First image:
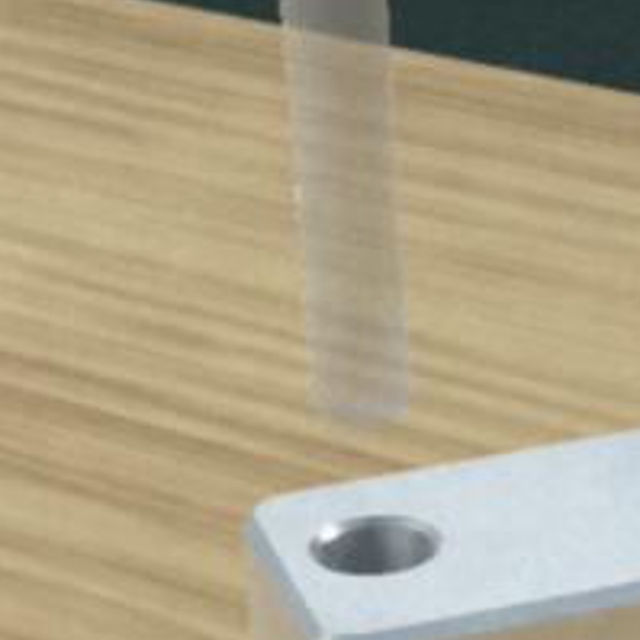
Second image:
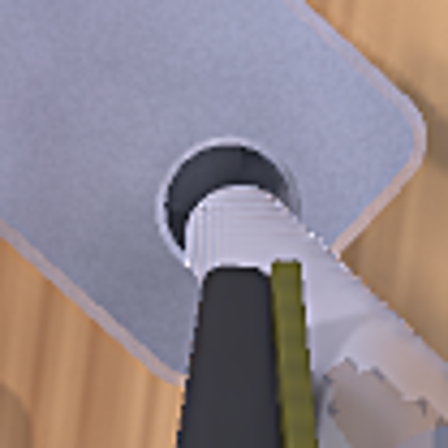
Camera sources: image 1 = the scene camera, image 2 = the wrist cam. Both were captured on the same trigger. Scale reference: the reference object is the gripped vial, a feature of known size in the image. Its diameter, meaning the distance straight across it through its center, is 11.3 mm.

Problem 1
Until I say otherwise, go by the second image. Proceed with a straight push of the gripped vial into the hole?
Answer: Yes. It's lined up and straight, so guide it straight in.
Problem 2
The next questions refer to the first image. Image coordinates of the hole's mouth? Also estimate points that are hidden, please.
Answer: (375, 545)
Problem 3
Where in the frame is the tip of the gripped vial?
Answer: (362, 408)
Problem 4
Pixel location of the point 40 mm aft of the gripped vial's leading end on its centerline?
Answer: (338, 75)
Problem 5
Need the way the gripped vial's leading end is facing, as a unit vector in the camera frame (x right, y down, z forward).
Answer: [0.04, 0.89, 0.46]
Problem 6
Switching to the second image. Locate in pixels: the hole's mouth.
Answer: (228, 208)
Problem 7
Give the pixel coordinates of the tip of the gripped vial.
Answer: (239, 239)
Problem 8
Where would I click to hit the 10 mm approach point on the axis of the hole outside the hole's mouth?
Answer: (239, 221)
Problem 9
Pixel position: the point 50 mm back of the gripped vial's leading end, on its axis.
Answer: (308, 331)
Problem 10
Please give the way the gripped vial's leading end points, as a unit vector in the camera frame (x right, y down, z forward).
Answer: [-0.01, -0.09, 1.00]
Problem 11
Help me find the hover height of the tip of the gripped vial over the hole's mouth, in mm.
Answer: 17 mm
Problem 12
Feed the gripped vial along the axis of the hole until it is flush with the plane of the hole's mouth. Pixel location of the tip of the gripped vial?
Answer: (221, 216)
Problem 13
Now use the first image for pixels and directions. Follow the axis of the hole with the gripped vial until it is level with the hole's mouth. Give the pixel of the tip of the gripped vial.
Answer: (372, 540)
